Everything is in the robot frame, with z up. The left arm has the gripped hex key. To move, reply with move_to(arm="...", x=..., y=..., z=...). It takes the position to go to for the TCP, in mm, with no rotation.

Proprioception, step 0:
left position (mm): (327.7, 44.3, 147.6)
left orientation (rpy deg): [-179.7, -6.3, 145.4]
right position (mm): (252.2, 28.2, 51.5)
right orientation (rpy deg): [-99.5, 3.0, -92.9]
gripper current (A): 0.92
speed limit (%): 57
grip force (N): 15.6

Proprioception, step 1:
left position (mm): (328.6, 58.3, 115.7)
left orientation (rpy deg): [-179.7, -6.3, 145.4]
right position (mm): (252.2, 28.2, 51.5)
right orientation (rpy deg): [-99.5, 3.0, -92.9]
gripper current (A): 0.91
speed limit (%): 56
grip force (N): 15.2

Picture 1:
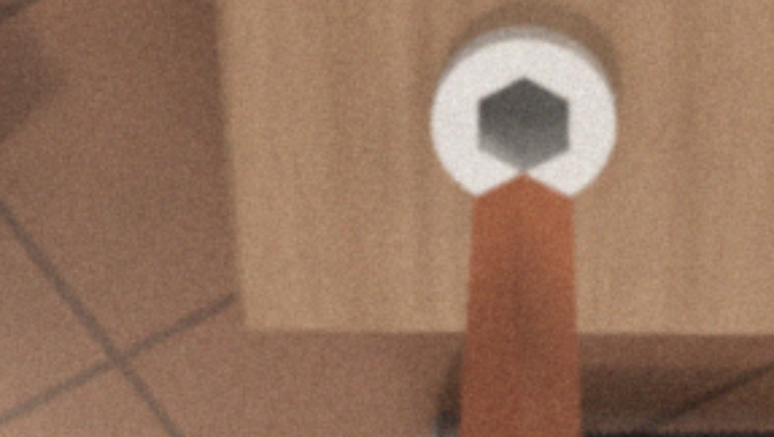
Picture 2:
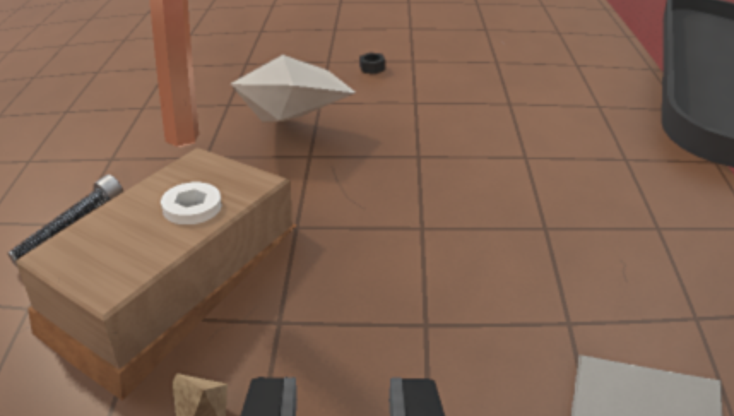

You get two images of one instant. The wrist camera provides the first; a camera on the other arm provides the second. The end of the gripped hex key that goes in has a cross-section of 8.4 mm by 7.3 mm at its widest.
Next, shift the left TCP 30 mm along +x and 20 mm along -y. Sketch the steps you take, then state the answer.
Now at (328.6, 58.3, 115.7)
Move by (30.0, -20.0, 0.0)
x: 328.6 + 30.0 = 358.6
y: 58.3 - 20.0 = 38.3
z: 115.7 + 0.0 = 115.7
Answer: move_to(arm="left", x=358.6, y=38.3, z=115.7)

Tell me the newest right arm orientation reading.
[-99.5, 3.0, -92.9]
